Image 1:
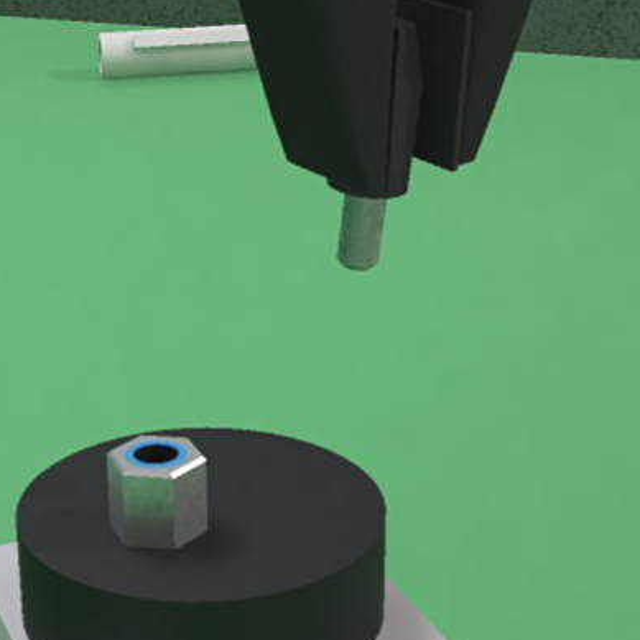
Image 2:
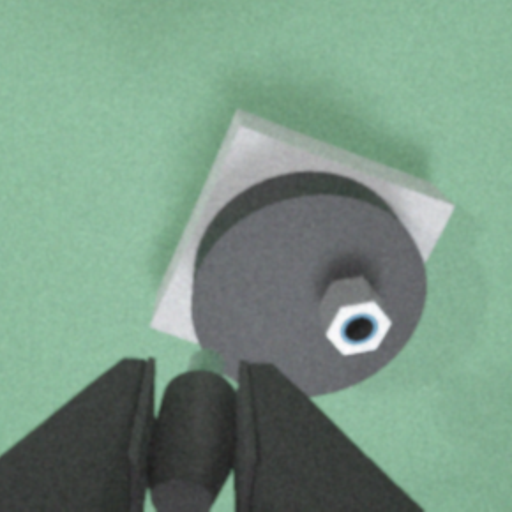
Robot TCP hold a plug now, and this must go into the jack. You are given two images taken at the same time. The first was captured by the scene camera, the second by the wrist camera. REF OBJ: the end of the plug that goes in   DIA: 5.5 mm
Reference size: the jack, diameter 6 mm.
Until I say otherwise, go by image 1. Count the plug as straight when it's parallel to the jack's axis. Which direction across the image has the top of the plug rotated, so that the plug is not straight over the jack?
Right
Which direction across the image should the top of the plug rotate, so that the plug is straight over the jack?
Left
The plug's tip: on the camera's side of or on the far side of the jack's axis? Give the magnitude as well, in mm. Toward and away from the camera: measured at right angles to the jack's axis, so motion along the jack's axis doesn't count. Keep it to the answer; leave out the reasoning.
13.8 mm to the far side
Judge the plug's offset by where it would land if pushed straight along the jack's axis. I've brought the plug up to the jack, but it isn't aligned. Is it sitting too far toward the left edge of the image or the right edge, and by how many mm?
The right edge, 26.1 mm
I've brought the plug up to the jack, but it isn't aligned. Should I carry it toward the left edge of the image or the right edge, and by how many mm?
The left edge, 26.1 mm
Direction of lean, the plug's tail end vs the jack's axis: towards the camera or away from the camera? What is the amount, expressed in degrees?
1° towards
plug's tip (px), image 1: [356, 265]
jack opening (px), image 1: [155, 454]
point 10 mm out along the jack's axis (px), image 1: [153, 383]
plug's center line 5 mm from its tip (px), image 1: [361, 229]
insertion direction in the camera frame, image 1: [0.04, 0.92, 0.38]
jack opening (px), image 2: [359, 329]
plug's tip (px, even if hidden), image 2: [207, 361]
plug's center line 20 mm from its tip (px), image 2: [193, 438]
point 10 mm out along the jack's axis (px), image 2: [370, 358]
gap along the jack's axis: 20.4 mm
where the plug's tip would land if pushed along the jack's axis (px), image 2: [209, 297]
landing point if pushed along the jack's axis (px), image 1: [355, 407]
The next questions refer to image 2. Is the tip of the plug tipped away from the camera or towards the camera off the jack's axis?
away
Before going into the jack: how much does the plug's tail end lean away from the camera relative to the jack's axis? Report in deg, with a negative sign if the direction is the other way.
-6
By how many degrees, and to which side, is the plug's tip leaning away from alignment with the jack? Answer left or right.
3 degrees, right
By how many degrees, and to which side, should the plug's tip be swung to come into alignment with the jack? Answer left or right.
3 degrees, left
